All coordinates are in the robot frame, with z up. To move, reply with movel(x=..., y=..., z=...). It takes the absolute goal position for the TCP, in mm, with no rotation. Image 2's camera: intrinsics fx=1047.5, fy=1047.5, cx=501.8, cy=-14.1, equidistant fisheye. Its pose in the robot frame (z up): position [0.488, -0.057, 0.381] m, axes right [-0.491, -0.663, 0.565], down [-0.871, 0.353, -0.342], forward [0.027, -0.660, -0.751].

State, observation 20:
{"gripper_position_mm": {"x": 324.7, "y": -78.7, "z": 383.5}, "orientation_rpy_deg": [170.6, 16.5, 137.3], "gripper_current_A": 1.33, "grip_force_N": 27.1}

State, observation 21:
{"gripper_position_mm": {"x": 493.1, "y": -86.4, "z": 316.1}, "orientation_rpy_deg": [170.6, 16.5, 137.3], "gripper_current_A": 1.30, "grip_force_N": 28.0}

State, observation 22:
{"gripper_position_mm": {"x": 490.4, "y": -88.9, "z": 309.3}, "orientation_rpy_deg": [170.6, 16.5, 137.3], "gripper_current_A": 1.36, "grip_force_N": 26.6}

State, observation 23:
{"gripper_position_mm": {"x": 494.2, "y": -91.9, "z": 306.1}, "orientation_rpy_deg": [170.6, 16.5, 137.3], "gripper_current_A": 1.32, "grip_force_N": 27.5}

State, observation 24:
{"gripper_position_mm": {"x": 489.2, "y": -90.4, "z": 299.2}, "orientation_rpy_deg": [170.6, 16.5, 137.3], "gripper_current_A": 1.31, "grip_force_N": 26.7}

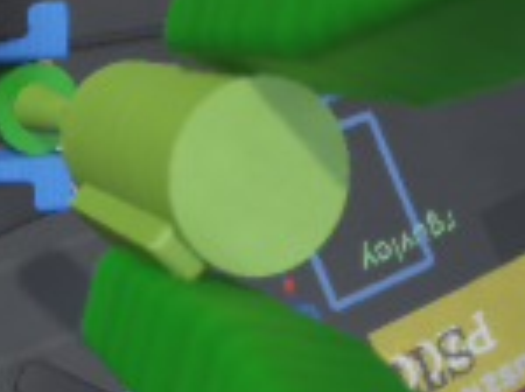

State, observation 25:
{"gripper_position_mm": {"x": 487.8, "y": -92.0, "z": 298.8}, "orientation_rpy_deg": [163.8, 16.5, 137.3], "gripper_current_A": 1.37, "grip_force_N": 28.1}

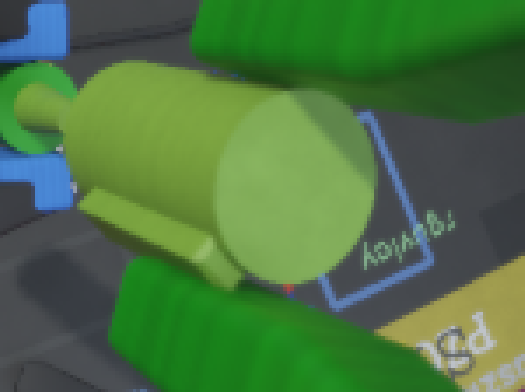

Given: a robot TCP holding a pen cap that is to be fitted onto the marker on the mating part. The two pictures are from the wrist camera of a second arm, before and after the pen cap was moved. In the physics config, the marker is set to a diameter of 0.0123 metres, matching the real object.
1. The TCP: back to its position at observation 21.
movel(x=493.1, y=-86.4, z=316.1)
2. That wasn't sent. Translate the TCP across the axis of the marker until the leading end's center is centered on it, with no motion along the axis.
movel(x=487.7, y=-92.1, z=298.8)
